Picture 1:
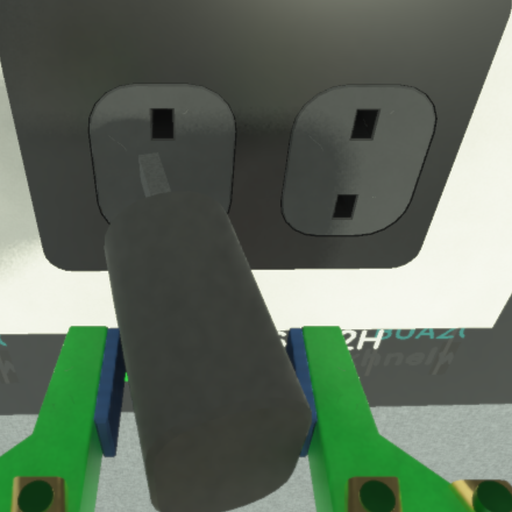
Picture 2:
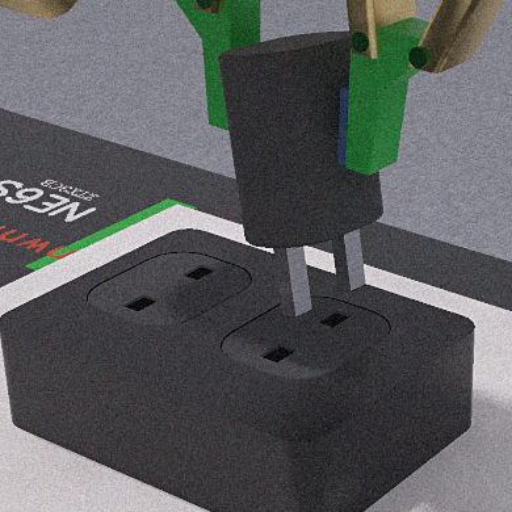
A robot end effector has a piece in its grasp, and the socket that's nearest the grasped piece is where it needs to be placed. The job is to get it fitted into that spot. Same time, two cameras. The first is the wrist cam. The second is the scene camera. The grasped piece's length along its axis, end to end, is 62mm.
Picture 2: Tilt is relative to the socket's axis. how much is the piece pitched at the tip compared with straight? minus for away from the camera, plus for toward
+12°
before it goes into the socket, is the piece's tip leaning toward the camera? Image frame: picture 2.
yes
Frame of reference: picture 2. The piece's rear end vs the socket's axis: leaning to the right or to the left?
left
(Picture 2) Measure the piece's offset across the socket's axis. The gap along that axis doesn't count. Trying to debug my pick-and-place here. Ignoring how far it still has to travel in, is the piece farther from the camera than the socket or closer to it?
Farther
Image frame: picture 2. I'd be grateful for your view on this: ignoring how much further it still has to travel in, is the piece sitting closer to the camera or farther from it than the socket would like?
farther
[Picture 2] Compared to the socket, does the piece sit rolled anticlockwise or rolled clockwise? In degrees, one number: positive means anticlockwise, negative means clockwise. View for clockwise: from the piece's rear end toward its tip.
1
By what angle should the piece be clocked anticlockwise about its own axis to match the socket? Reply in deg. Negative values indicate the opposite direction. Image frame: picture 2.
-1
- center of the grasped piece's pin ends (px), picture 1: (151, 205)
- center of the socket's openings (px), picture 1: (163, 168)
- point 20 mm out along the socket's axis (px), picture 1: (162, 221)
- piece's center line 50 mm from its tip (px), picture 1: (209, 400)
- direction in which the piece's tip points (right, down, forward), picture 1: [-0.25, -0.72, 0.65]
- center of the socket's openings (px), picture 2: (306, 335)
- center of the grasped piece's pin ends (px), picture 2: (325, 301)
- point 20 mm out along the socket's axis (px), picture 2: (305, 261)
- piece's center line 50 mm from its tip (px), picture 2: (297, 94)
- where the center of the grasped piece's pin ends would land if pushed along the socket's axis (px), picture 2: (326, 332)
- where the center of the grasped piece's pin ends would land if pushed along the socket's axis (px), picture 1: (152, 184)
